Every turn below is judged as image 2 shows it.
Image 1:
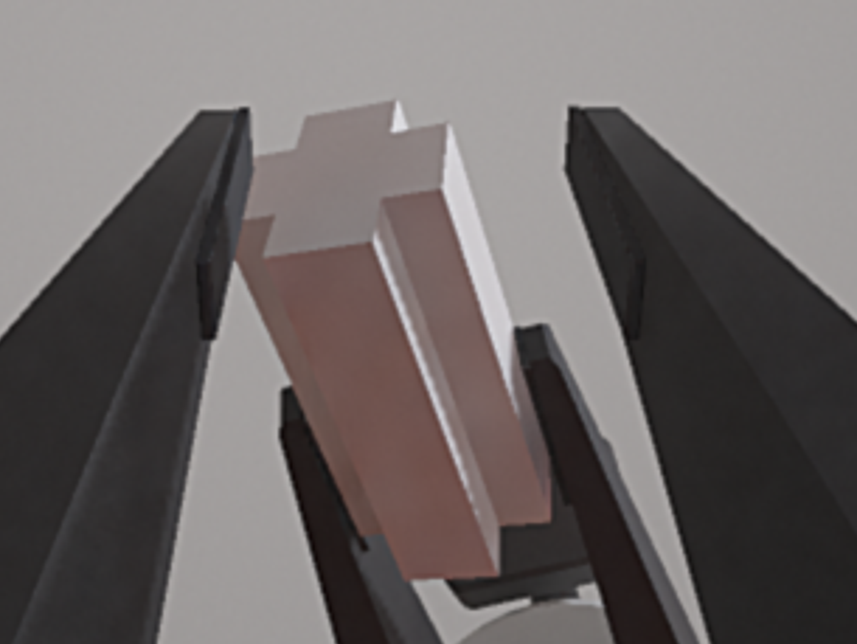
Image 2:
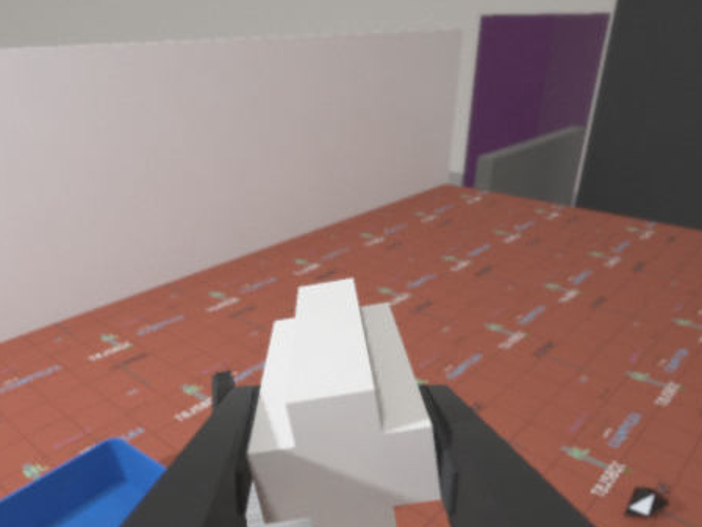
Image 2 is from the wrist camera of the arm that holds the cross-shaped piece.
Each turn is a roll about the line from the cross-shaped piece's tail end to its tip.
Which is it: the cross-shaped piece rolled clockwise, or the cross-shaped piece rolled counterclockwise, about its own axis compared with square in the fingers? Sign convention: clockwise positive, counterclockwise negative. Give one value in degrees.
-9.7
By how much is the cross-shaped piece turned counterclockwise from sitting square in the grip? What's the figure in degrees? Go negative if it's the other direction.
9.7
